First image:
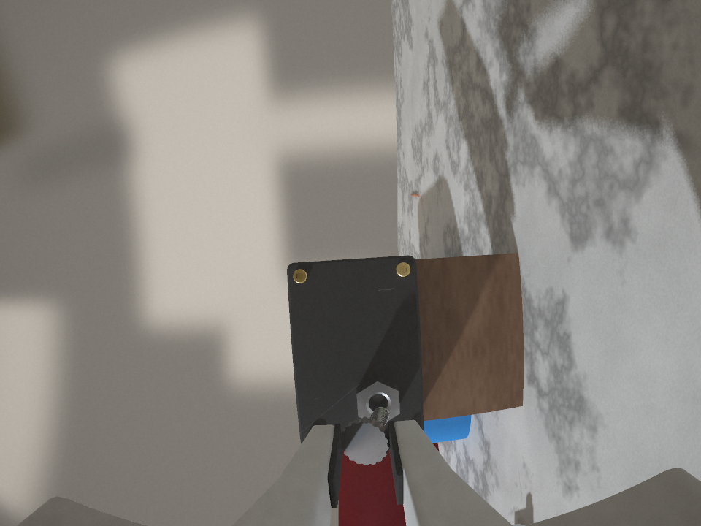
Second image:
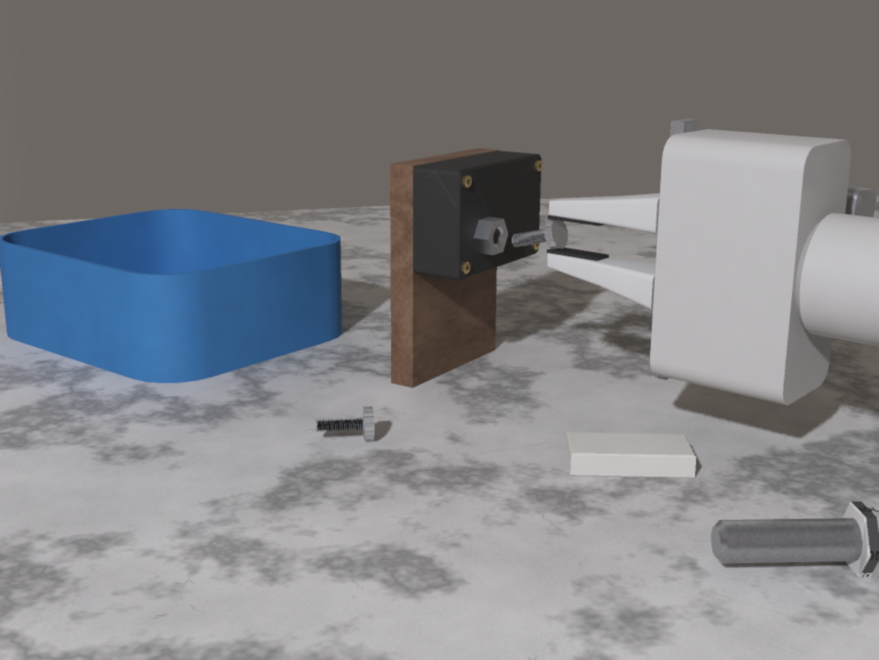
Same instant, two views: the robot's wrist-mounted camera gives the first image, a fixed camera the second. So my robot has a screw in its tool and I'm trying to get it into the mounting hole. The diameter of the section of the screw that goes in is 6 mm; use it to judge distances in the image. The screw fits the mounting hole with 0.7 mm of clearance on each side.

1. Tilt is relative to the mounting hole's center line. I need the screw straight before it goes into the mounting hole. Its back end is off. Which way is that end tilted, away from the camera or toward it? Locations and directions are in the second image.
Toward the camera.
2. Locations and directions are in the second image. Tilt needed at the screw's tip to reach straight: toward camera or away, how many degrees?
Toward, 4°
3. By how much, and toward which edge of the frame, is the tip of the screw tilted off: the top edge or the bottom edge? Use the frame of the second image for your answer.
15° toward the bottom edge
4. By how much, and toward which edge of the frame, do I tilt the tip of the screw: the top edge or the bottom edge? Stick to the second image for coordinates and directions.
15° toward the top edge
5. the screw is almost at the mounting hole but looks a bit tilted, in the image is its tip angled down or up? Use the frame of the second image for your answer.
its tip is angled down.
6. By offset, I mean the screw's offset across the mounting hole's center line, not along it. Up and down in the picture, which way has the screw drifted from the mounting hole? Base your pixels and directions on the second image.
Down
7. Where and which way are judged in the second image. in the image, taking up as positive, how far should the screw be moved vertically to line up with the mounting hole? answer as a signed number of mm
+0.8 mm
